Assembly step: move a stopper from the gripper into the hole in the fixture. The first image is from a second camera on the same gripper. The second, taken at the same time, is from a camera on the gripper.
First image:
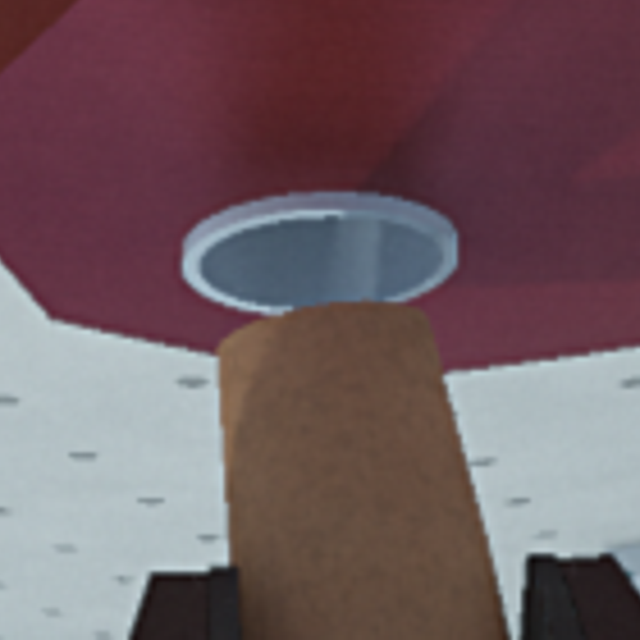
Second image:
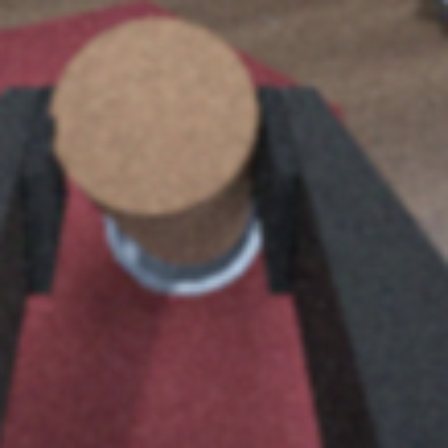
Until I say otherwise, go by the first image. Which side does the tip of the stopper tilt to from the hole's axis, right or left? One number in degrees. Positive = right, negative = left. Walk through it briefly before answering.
Tip at (323, 341)
20 mm back along its center line: (360, 567)
If it were straight, that would be at (331, 569)
The difference has a component of 29.4 px right
At about 12.86 px/mm, that's 29.4 / 12.86 = 2.3 mm
Its rear end leans asin(2.3 / 20) = 7° that way, so its tip points left
Answer: -7
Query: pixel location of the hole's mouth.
(320, 266)
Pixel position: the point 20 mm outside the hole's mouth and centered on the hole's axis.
(328, 486)
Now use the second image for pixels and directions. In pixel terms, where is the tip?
(186, 202)
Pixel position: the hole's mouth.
(184, 214)
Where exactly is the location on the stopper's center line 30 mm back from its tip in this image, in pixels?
(161, 137)
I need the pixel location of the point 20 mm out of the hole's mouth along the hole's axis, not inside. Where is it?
(188, 177)
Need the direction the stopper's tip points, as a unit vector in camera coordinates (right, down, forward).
[0.11, 0.41, 0.90]
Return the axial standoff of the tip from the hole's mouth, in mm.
7.1 mm
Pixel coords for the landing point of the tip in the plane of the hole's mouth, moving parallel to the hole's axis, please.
(185, 214)
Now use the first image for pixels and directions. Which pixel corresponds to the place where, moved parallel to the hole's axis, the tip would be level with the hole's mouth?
(320, 265)
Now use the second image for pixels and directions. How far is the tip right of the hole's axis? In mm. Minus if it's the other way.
0.0
